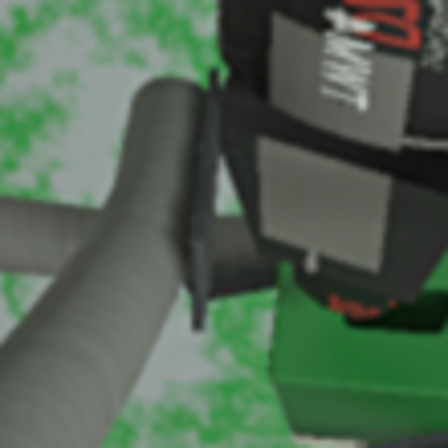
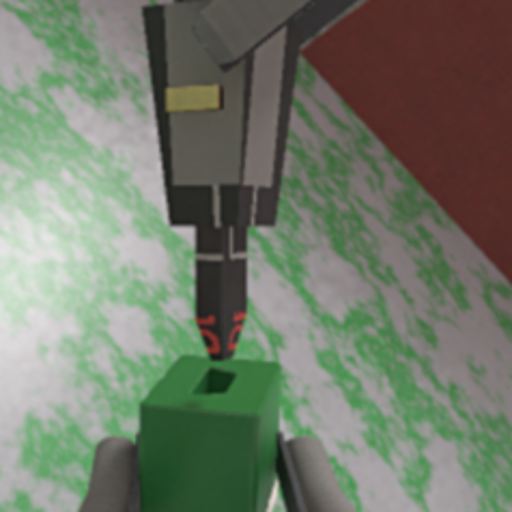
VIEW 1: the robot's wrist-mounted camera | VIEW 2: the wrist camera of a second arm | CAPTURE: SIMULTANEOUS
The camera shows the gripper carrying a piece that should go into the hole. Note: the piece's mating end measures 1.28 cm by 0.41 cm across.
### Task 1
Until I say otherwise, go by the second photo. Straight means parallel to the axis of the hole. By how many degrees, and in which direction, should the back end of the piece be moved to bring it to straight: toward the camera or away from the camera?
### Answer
8°, toward the camera

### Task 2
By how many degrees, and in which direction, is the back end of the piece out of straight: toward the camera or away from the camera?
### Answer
8°, away from the camera

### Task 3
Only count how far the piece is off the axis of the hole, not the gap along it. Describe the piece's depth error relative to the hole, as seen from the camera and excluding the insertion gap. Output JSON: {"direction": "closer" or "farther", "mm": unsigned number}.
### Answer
{"direction": "closer", "mm": 6}

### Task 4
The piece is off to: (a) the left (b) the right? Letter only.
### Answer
b

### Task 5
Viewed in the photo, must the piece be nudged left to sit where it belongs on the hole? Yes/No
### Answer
Yes

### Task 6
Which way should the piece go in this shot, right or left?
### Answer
It should go left.
